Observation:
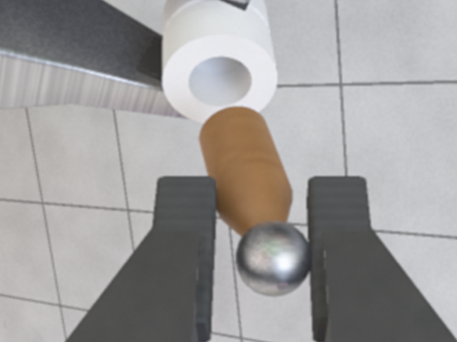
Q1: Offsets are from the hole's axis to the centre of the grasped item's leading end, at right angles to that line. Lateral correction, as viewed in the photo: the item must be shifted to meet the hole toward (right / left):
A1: Left
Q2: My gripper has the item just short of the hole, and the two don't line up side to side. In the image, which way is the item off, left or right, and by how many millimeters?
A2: Right, 1.6 mm
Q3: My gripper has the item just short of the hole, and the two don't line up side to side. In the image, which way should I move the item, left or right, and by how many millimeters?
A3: Left, 1.6 mm
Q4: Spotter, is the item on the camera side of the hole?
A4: Yes
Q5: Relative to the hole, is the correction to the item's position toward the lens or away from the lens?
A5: Away from the lens
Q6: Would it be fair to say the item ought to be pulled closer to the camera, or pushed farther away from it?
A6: pushed
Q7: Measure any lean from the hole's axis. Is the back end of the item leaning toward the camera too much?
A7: Yes
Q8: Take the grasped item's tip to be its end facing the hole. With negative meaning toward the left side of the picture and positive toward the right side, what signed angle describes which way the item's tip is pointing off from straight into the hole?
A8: -7.5°
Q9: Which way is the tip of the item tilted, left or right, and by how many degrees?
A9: Left, 7.5 degrees
